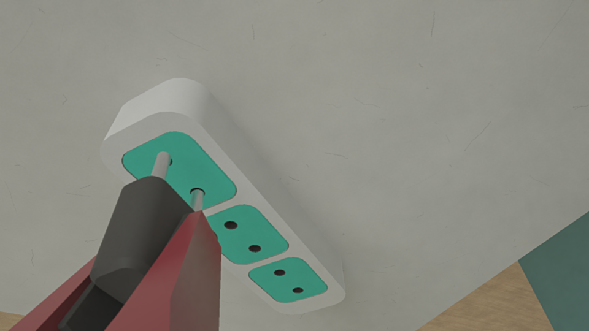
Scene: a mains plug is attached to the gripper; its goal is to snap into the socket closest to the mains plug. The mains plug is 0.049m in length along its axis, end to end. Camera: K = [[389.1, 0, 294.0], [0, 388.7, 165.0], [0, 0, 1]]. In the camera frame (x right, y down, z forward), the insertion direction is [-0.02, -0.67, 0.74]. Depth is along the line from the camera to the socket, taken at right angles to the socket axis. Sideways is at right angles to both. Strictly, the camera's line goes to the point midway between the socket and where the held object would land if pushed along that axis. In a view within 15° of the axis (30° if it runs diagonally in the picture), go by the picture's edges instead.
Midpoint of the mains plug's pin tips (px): (181, 175)
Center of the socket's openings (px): (181, 177)
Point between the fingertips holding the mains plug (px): (170, 240)
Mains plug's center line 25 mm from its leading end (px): (169, 231)
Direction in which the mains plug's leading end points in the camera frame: [-0.08, -0.63, 0.77]
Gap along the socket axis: 8.3 mm
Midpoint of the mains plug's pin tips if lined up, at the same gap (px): (177, 193)
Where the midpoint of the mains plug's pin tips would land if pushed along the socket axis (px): (186, 159)
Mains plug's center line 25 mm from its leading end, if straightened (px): (165, 234)
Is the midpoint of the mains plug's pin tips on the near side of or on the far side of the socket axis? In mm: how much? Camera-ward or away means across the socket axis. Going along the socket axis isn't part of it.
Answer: Near side, 9.4 mm
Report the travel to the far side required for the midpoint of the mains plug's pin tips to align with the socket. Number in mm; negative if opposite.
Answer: 9.4
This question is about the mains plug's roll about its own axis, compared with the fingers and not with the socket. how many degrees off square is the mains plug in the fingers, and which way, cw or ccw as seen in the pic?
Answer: 5° ccw
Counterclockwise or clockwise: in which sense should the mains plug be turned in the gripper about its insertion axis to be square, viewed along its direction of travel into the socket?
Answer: Clockwise
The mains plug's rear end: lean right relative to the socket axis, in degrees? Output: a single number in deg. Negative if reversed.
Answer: 2
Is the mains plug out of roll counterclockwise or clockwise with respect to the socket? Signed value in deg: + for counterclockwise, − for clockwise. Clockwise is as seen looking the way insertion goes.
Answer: -3
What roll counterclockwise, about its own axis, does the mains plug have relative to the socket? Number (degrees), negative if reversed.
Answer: -3
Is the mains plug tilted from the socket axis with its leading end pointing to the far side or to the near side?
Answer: Far side
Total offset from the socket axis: 9.4 mm
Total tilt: 5°
